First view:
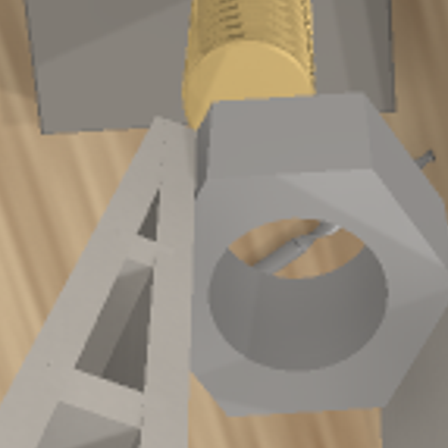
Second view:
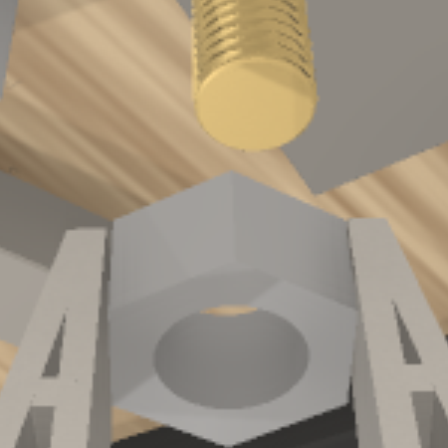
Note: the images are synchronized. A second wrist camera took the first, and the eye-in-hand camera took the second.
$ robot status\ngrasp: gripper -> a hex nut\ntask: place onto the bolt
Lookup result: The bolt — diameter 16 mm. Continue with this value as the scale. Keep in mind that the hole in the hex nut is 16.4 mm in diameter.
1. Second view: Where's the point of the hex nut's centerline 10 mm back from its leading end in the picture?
(230, 333)
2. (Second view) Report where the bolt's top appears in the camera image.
(255, 107)
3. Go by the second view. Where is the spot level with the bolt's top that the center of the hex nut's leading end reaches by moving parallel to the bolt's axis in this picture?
(223, 129)
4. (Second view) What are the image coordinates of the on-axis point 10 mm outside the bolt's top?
(259, 160)
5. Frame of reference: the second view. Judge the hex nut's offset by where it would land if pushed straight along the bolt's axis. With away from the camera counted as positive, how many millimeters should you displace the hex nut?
-3.4 mm
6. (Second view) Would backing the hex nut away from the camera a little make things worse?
Yes
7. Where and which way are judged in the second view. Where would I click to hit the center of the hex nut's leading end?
(228, 265)
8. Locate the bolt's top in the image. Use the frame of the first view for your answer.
(248, 101)
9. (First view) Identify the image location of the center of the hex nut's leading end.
(296, 208)
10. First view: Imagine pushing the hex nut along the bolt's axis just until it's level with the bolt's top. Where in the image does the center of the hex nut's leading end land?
(293, 89)
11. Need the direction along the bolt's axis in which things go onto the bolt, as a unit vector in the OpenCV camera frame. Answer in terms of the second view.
[-0.03, -0.60, 0.80]
